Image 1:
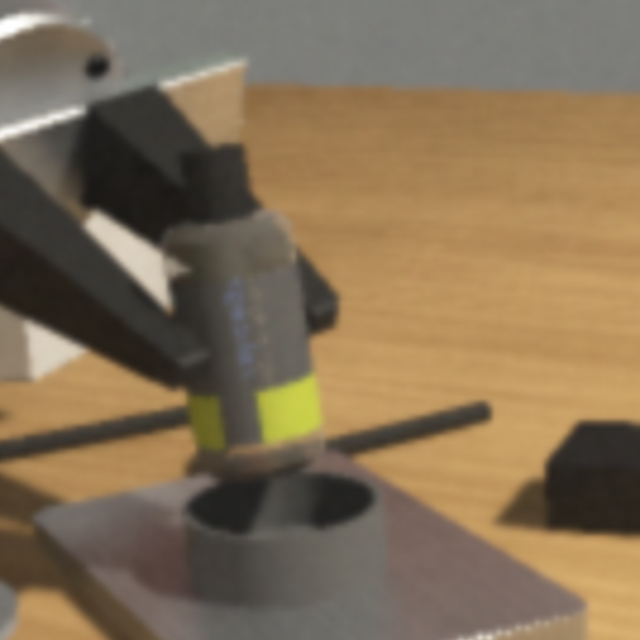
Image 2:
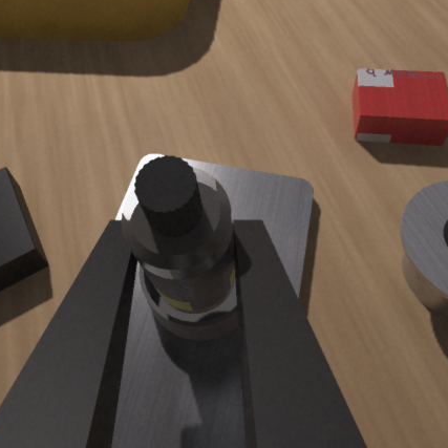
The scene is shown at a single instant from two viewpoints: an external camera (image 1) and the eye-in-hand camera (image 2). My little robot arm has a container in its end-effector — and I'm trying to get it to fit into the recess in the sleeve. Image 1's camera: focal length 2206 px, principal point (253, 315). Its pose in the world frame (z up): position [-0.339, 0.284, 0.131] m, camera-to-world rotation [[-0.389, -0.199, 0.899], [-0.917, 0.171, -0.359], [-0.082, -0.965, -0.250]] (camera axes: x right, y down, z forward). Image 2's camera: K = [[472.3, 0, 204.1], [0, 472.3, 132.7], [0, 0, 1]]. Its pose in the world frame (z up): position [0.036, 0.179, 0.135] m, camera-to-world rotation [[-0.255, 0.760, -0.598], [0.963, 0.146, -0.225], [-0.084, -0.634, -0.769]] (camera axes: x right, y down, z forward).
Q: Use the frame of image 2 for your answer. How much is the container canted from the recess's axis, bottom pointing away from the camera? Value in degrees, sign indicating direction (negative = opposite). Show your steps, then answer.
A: Bottom at (196, 273)
50 mm back along its center line: (168, 193)
If it were straight, that would be at (169, 164)
The difference has a component of 27.2 px toward the camera
At about 4.48 px/mm, that's 27.2 / 4.48 = 6.1 mm
Its tail end leans asin(6.1 / 50) = 7° that way, so its bottom points away from the camera
Final answer: 7
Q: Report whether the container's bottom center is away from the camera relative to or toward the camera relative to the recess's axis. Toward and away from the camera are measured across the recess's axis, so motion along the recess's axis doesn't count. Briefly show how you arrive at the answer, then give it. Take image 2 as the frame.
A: Image 2: bottom at (196, 273), recess at (198, 265)
Image 1: bottom at (263, 467), recess at (282, 502)
Let g be the gap along the axis, d the offset away from image 2's camera, and s the offset to the right in image 2
s ≈ -1.0 mm
In image 2 it looks -1.8 mm out along the axis: 0.41 g + 0.91 d + 0.01 s = -1.8
In image 1 it looks 6.1 mm out along the axis: 0.94 g - 0.21 d - 0.25 s = 6.1
Solving: g = 5.3 mm, d = -4.3 mm
Final answer: toward
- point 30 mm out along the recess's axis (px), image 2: (185, 211)
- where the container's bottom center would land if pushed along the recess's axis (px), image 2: (197, 280)
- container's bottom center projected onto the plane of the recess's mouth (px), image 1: (266, 497)
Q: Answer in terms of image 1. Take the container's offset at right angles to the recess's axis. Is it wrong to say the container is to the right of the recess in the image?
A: Yes
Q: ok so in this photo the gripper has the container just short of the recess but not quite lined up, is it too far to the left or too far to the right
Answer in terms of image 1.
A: too far to the left
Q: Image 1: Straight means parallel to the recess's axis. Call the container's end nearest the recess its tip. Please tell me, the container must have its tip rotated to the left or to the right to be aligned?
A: To the left.
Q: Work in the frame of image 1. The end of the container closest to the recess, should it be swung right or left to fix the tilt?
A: It should be swung left.
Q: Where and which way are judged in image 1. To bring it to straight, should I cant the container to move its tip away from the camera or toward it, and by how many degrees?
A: Tip away from the camera, 6°
